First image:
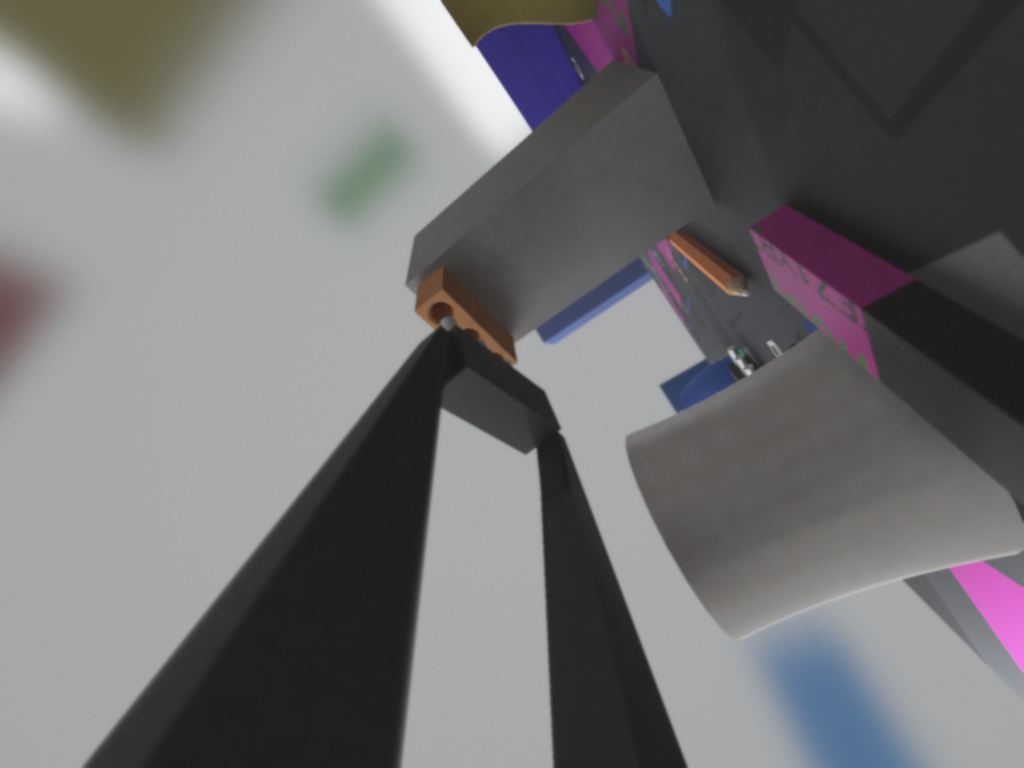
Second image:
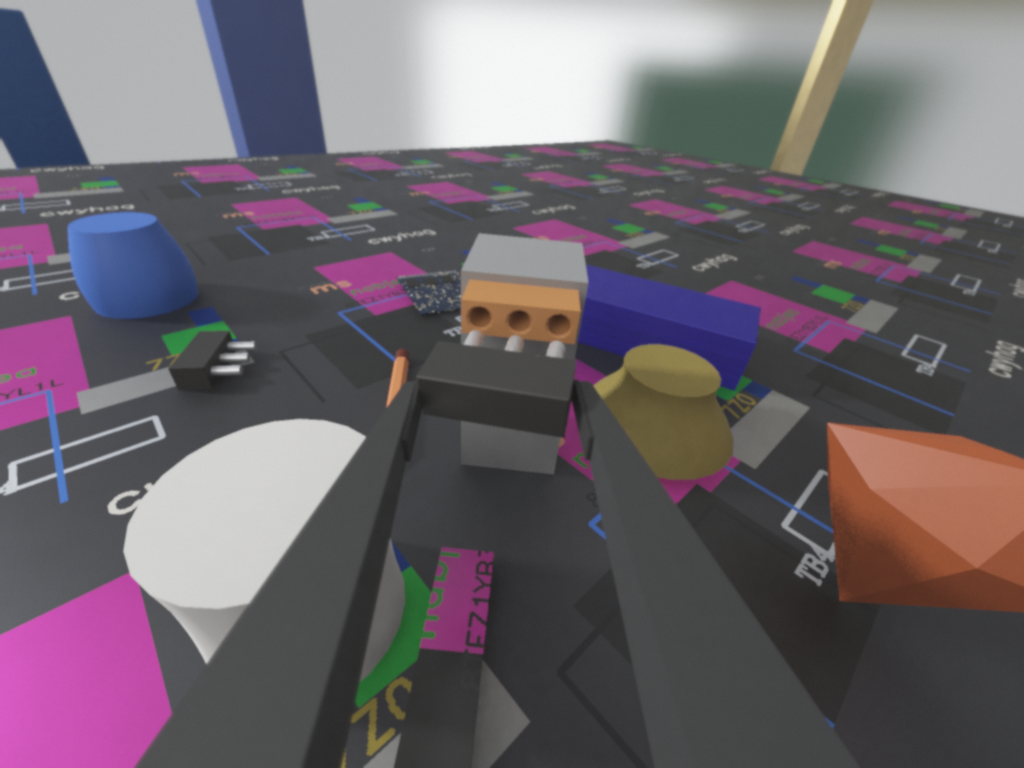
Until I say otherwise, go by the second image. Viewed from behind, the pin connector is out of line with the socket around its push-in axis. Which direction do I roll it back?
Clockwise
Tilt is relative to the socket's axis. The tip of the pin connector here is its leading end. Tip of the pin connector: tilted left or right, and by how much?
Right by 8°
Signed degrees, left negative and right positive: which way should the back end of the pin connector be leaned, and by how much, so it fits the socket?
+8°
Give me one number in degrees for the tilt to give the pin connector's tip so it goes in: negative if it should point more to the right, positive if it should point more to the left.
+8°
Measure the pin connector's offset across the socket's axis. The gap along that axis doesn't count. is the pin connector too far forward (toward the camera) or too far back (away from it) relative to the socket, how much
too far back, 3.2 mm
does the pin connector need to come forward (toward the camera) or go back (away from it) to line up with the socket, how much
forward, 3.2 mm
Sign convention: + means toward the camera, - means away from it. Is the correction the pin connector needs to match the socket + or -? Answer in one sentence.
The correction is +.
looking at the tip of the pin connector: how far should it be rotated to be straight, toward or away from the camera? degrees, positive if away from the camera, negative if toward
+6°
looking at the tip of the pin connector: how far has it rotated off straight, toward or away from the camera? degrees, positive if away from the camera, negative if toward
-6°
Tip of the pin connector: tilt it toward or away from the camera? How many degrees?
Away, 6°
